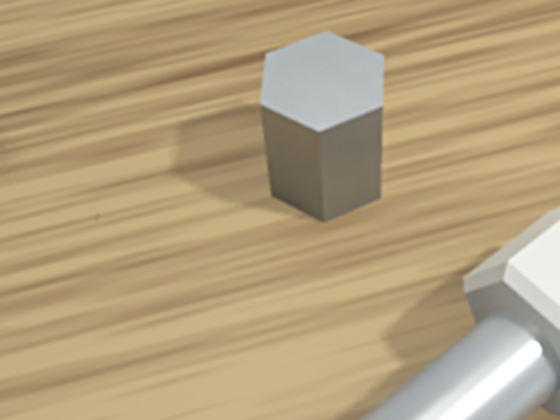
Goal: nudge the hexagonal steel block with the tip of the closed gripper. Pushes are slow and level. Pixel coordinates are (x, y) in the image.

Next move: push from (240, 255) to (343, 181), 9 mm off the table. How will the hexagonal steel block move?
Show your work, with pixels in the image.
In the image, it goes mostly right.
The center of mass is at (325, 128). Projected to the push's height, it's at (326, 152).
The push's line passes below the center of mass.
Pushing right, below the center of mass, turns it counterclockwise.
Answer: It slides, and turns counterclockwise by about 60° (seen from above).
